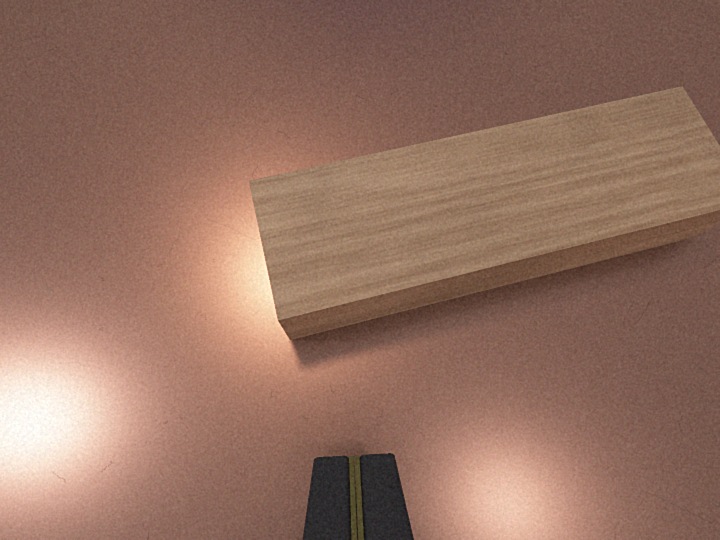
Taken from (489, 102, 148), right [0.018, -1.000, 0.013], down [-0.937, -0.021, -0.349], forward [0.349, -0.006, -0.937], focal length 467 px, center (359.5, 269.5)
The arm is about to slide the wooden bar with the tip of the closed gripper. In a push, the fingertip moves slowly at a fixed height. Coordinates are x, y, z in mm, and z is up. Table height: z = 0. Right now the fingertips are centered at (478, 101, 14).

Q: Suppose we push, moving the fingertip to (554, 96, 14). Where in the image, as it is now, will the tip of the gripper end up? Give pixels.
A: (378, 224)

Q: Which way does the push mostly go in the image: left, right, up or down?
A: up

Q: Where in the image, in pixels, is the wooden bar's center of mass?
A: (489, 210)

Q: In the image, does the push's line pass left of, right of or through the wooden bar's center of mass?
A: Left of it

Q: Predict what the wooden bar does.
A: It slides, and turns clockwise by about 25° (seen from above).
